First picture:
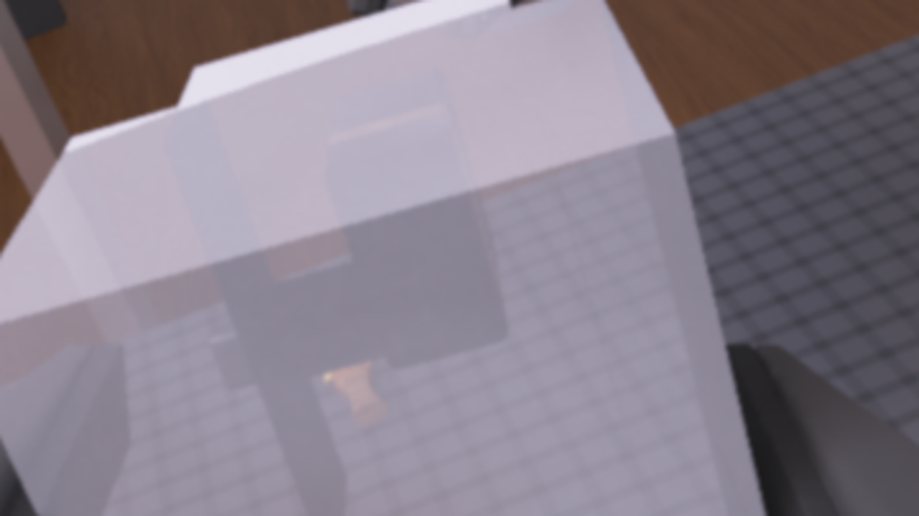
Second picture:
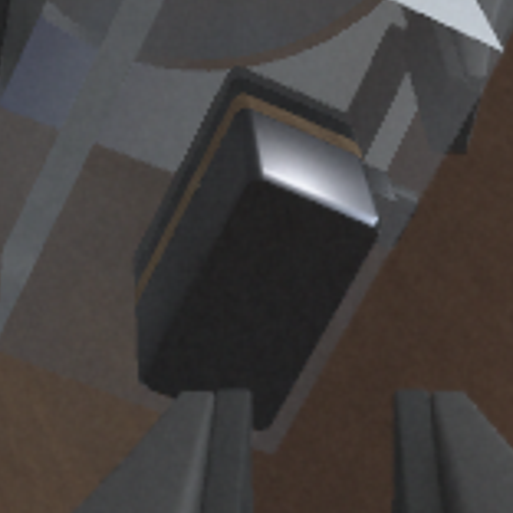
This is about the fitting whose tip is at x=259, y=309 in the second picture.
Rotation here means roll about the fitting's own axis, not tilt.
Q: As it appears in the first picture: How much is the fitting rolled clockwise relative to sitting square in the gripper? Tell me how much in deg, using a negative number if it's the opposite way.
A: -16.4
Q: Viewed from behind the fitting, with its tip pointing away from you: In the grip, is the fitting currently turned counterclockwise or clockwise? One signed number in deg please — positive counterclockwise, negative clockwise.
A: 16.4
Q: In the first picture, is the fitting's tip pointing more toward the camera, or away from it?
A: Away
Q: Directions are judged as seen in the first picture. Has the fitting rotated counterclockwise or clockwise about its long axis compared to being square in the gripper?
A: Counterclockwise
